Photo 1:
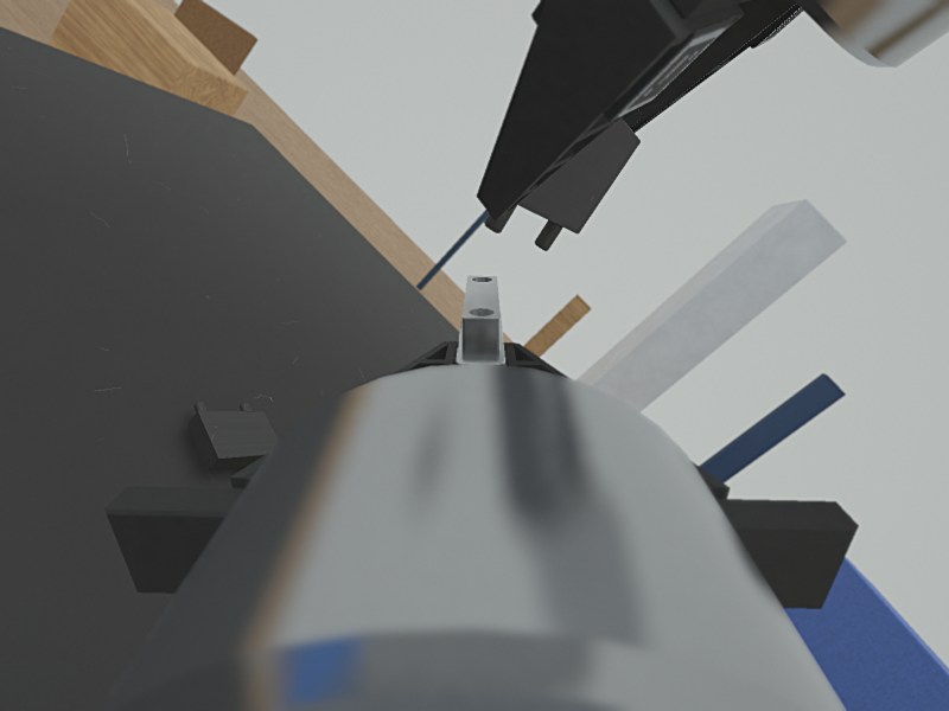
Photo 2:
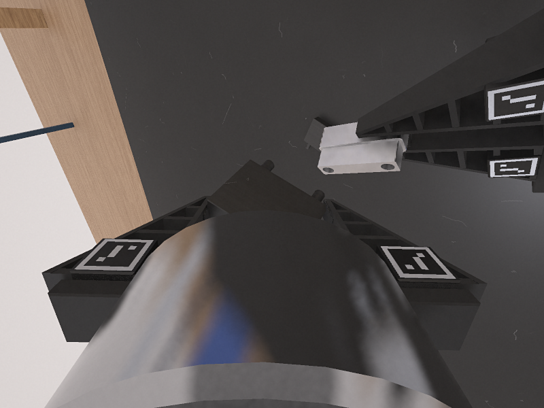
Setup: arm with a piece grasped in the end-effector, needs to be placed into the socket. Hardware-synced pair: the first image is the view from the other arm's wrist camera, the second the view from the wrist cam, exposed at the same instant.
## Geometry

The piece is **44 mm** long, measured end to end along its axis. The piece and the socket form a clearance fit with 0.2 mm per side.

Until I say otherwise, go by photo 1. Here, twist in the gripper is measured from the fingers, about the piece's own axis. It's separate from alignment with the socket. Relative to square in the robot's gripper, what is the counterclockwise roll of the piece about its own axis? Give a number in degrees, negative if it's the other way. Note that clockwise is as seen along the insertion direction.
-13
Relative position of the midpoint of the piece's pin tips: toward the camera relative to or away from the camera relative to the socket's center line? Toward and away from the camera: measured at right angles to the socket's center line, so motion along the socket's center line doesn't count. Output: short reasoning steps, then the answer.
Photo 1: leading end at x=517, y=239, socket at x=481, y=294
Photo 2: leading end at x=294, y=178, socket at x=356, y=168
Let g be the gap along the axis, d the offset away from photo 1's camera, and s the offset to the right in photo 1
s ≈ 10.0 mm
In photo 1 it looks 17.4 mm out along the axis: 0.96 g + 0.28 d - 0.01 s = 17.4
In photo 2 it looks -29.5 mm across the axis (right is positive): -0.92 d - 0.4 s = -29.5
Solving: g = 10.1 mm, d = 27.7 mm
Answer: Away
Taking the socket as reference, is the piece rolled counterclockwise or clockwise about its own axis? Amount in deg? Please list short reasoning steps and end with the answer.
Across its leading end, its midline runs from x=511, y=234 to x=523, y=243
Matched to the socket, that would run from x=510, y=234 to x=525, y=243
So it's rolled about 40° clockwise
Answer: Clockwise, 40°
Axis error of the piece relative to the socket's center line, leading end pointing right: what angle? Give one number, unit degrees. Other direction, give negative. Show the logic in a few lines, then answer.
Leading end at x=517, y=239
20 mm back along its center line: x=553, y=181
If it were straight, that would be at x=521, y=171
The difference has a component of 33.5 px right
At about 3.35 px/mm, that's 33.5 / 3.35 = 10.0 mm
Its back end leans asin(10.0 / 20) = 30° that way, so its leading end points left
Answer: -30
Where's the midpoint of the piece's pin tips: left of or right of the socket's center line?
Right
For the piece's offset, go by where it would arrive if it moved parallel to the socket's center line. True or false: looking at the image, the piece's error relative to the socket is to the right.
True
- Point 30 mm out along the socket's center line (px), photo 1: x=483, y=177
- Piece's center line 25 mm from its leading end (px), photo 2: x=270, y=207
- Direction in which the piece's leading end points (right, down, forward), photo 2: [0.51, -0.61, 0.61]
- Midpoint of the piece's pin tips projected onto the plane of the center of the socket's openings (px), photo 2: x=299, y=161
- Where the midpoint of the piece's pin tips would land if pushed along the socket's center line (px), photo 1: x=516, y=270
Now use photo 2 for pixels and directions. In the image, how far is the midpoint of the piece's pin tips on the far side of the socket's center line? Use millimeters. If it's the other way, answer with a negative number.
5.1
